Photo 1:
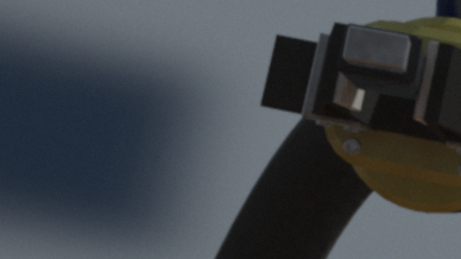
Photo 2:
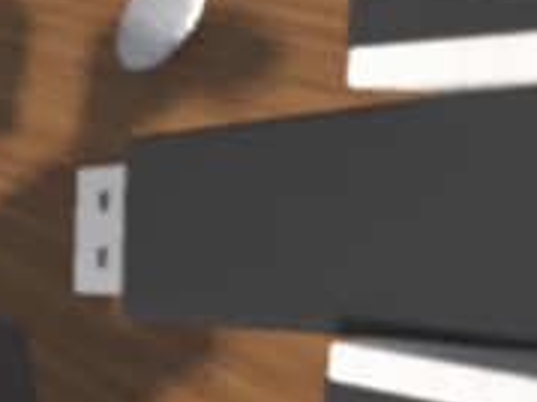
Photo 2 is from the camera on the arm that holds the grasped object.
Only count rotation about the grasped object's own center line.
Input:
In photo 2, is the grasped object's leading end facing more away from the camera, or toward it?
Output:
away
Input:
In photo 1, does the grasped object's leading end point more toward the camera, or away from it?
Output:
toward
